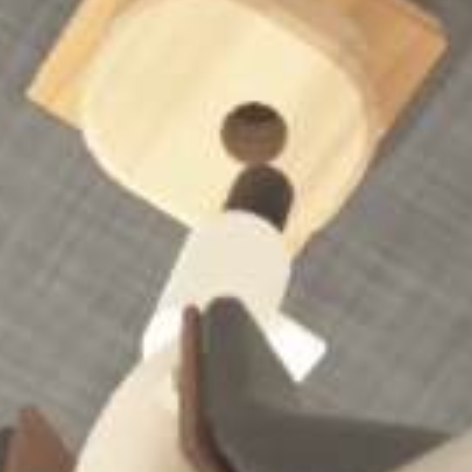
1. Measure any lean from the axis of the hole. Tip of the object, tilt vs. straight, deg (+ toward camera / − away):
5.5°
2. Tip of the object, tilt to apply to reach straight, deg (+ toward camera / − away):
-5.5°
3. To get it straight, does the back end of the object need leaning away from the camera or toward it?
Toward the camera
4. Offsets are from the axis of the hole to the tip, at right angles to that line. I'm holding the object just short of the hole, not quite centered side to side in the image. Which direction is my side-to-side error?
Rightward.
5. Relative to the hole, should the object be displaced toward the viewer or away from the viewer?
Toward the viewer
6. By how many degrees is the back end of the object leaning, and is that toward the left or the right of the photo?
8.1°, toward the left.
